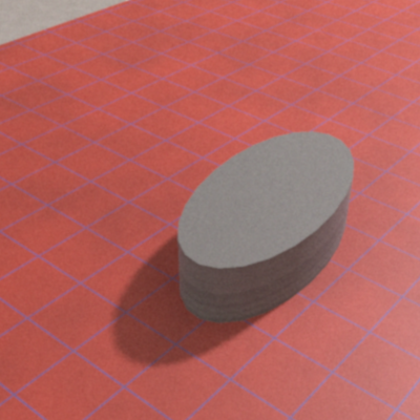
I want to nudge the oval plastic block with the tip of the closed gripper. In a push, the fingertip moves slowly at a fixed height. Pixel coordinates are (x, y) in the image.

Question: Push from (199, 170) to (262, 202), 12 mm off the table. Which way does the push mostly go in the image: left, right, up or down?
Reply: right

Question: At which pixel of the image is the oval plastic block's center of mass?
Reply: (270, 217)

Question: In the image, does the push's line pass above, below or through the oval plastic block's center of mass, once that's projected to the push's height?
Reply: Above it

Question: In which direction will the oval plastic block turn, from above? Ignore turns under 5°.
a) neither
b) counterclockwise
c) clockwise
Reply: c
